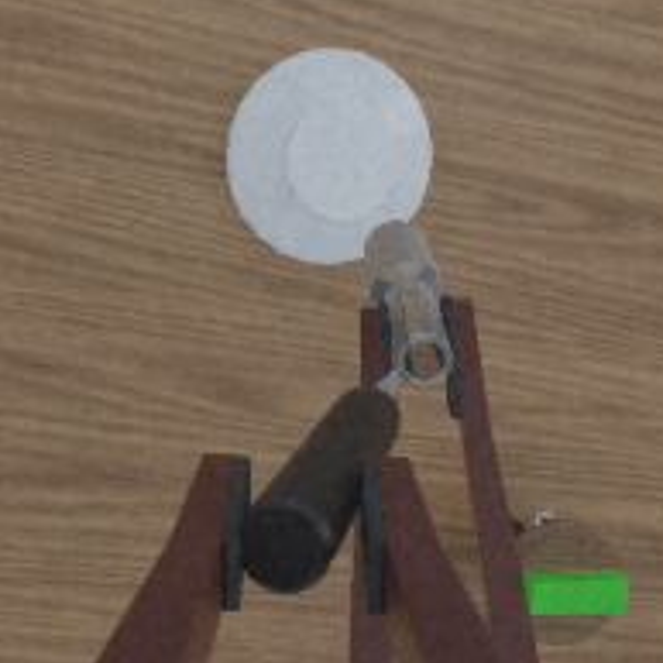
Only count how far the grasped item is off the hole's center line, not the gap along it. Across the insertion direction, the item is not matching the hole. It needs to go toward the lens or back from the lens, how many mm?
Back from the lens, 1.6 mm.
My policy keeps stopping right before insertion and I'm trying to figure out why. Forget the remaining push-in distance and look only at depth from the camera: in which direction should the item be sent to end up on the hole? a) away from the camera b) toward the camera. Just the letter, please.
a
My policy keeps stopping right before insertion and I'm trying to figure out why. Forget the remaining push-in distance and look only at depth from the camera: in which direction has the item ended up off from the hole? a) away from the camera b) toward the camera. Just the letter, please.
b
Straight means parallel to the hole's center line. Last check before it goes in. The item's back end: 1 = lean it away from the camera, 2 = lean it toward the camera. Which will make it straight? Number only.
1
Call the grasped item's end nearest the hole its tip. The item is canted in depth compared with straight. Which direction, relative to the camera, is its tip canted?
Away from the camera
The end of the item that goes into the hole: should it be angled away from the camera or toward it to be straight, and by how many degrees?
Toward the camera, 10°
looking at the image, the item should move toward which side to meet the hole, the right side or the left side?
the right side
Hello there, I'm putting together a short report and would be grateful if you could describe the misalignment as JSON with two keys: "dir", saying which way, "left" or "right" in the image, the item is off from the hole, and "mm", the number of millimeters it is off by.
{"dir": "left", "mm": 5.9}
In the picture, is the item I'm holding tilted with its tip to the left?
No
